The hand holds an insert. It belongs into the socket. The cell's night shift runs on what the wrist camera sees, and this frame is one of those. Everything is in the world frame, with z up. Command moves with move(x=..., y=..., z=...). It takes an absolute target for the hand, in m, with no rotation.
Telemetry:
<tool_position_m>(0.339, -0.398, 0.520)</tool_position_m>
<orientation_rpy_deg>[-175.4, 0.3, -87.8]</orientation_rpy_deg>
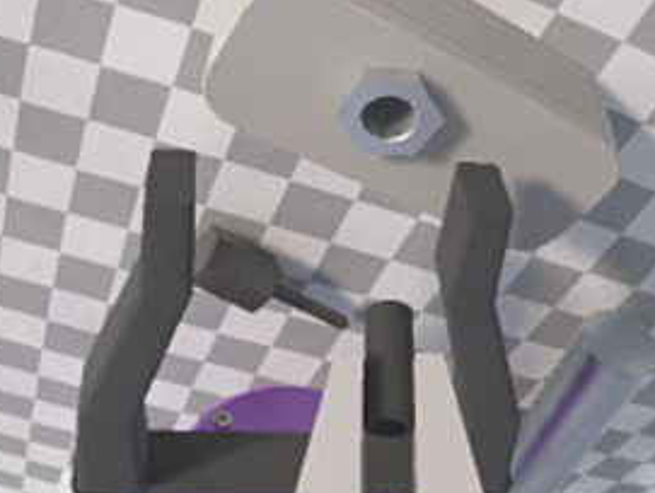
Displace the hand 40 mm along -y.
move(x=0.339, y=-0.438, z=0.520)
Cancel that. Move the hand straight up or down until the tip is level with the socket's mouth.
move(x=0.339, y=-0.398, z=0.482)
